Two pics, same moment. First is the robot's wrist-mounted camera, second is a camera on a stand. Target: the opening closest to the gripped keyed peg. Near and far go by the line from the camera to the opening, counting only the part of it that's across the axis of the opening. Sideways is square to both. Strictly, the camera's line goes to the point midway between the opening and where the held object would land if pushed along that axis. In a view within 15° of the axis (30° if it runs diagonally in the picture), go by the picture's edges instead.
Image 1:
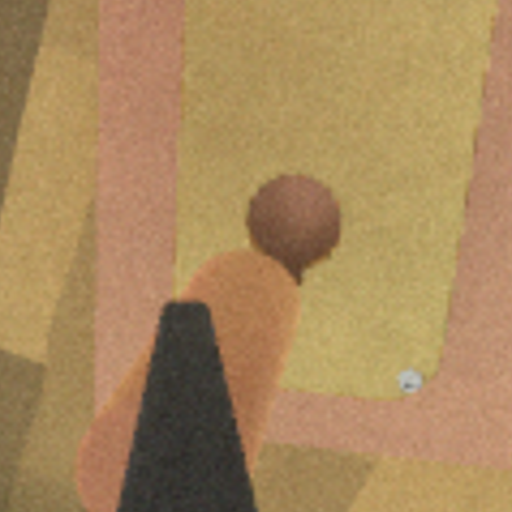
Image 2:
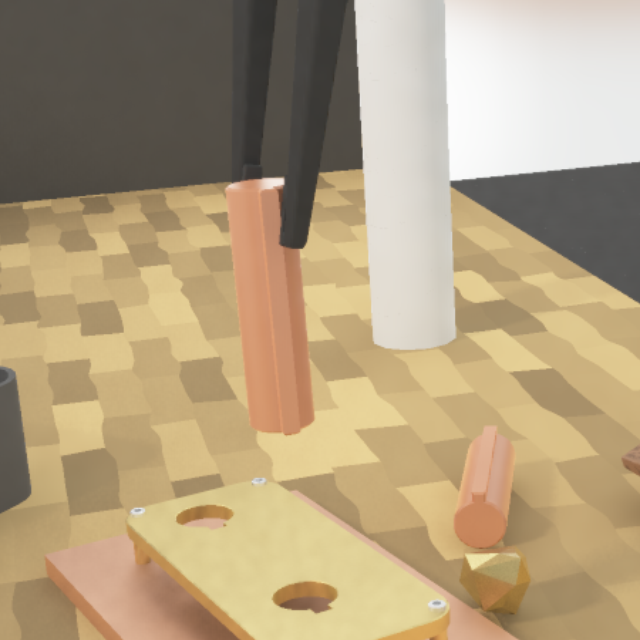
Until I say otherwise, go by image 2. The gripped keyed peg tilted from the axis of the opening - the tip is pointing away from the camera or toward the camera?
Toward
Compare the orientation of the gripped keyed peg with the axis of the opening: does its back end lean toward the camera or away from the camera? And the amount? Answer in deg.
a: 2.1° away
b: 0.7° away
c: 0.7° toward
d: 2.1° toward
a
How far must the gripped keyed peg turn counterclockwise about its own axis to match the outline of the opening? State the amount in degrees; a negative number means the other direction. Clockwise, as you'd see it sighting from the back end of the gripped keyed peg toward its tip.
13.2
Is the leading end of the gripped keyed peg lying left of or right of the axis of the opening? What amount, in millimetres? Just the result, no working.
2.4 mm left
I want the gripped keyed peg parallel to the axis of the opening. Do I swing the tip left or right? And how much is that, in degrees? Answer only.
1.0° left
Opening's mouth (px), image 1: [293, 224]
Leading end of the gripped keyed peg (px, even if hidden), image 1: [243, 306]
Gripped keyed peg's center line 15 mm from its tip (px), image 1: [228, 335]
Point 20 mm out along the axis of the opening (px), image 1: [282, 253]
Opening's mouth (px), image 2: [304, 595]
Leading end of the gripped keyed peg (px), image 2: [282, 423]
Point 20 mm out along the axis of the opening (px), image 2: [299, 528]
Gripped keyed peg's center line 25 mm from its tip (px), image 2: [273, 332]
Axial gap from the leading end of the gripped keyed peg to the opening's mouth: 51.1 mm
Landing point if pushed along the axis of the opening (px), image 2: [296, 596]
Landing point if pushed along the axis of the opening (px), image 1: [280, 221]
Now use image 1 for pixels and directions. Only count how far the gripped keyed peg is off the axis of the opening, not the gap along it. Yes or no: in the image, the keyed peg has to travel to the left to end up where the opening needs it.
No
